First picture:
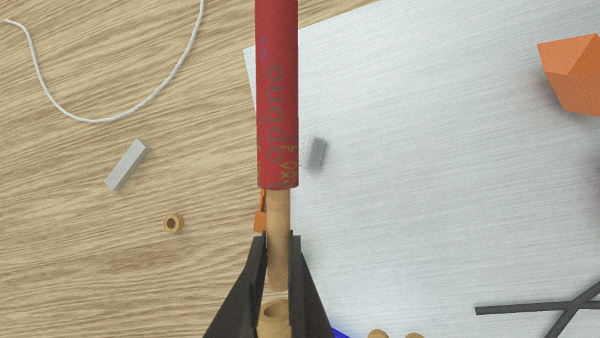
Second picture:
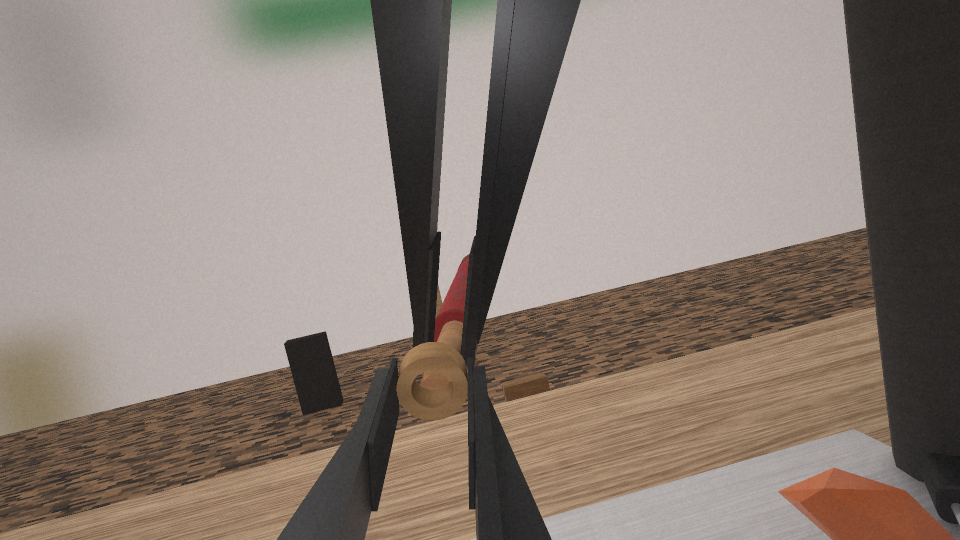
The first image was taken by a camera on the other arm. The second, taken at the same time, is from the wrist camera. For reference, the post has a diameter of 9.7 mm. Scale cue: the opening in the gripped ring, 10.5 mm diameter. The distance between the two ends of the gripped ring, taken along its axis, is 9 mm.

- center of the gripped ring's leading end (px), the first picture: [276, 309]
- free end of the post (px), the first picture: [279, 287]
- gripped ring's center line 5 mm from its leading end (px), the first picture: [278, 321]
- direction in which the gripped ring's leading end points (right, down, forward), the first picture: [-0.14, -0.98, -0.12]
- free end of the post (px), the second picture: [436, 388]
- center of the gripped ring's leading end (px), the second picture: [433, 372]
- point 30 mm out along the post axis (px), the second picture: [416, 448]
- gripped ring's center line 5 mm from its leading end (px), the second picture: [432, 381]
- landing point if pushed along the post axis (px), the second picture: [436, 363]
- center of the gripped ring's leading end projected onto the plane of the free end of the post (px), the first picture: [276, 295]
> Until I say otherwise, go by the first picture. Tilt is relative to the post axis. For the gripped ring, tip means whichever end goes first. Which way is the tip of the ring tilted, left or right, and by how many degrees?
Left, 8 degrees
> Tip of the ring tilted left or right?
Left
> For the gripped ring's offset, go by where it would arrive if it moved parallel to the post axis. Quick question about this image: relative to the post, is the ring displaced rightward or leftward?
It's displaced leftward.
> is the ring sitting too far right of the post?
no
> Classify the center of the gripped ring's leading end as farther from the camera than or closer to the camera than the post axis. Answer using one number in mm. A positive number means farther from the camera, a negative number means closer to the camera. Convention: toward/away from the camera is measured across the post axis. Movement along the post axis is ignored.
-7.4
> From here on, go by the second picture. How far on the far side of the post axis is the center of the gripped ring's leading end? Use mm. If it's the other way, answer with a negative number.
-7.1
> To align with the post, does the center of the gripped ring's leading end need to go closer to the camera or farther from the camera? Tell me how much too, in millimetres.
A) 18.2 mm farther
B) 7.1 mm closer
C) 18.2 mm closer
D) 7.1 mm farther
D
